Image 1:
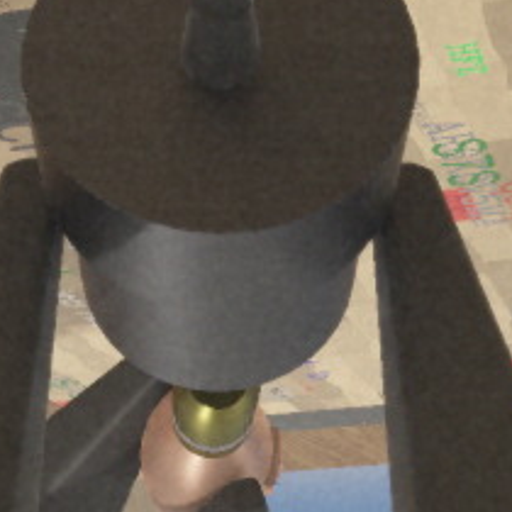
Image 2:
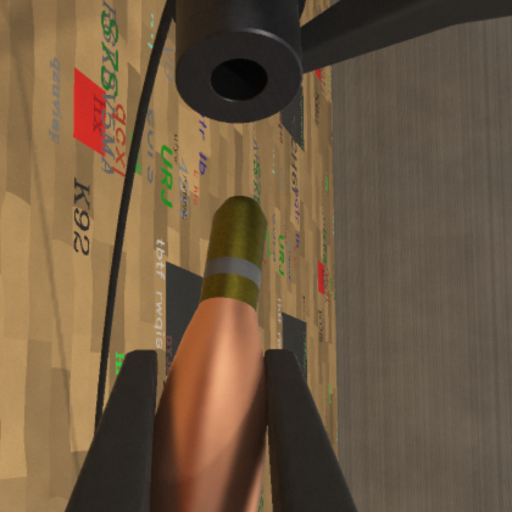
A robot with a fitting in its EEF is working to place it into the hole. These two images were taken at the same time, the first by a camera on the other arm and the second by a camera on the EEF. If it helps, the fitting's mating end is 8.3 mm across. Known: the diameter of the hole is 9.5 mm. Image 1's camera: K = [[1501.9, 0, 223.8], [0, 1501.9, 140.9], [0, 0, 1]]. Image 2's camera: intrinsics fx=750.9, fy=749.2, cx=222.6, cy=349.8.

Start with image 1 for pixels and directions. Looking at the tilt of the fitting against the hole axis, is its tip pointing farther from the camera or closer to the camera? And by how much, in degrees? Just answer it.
8° closer
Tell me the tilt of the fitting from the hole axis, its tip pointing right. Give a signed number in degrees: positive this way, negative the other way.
2
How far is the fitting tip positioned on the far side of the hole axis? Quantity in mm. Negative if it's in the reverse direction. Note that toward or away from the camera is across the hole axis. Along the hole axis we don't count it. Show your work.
Image 1: tip at [217, 379], hole at [218, 263]
Image 2: tip at [242, 206], hole at [238, 80]
Let g be the gap along the axis, d the offset away from image 1's camera, and s the offset to the right in image 1
s ≈ 0.1 mm
In image 1 it looks 10.7 mm out along the axis: 0.43 g - 0.9 d = 10.7
In image 2 it looks 18.1 mm out along the axis: 0.72 g + 0.23 d + 0.66 s = 18.1
Solving: g = 25.0 mm, d = 0.1 mm
Answer: 0.1
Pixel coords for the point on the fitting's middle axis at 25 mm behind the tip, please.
[210, 431]
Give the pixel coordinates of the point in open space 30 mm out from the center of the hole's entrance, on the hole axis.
[216, 397]
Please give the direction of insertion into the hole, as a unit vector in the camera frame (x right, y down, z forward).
[0.01, -0.50, -0.87]
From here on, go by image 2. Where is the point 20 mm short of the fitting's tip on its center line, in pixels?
[225, 324]
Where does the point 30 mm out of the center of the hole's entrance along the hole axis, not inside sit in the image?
[242, 233]
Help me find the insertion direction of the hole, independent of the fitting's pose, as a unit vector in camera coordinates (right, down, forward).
[-0.01, -0.91, 0.41]
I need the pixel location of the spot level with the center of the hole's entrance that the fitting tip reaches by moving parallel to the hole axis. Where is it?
[239, 81]
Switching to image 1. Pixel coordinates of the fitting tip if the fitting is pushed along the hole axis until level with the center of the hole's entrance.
[219, 263]
